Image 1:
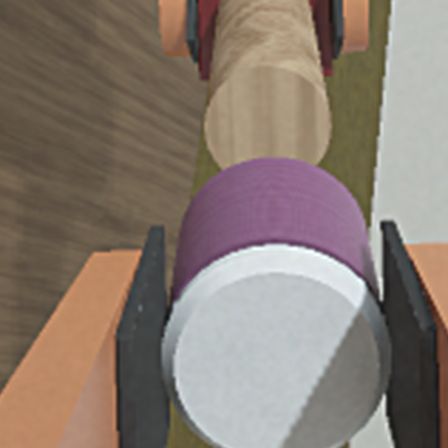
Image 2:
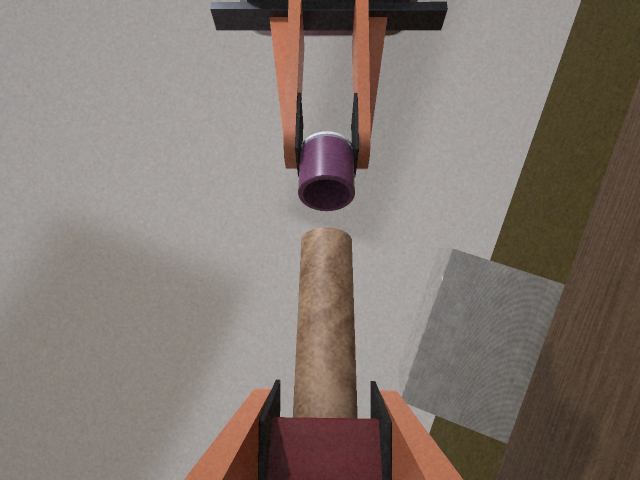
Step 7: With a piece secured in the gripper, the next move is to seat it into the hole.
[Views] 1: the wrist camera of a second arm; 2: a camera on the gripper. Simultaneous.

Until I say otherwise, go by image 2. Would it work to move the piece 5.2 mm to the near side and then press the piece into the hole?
No. That move goes the wrong way. Shift the piece 5.2 mm to the far side. Then guide it straight in.
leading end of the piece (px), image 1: (267, 127)
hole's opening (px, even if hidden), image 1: (273, 245)
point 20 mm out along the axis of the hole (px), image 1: (270, 176)
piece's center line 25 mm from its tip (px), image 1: (266, 70)
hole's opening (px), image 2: (326, 194)
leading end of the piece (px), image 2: (326, 241)
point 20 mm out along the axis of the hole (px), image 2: (325, 237)
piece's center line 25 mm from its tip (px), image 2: (326, 307)
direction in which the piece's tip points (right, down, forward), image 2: [0.02, -0.85, 0.53]
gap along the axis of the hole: 25.1 mm
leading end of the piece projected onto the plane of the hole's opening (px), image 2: (327, 186)
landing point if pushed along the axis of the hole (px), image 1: (269, 205)
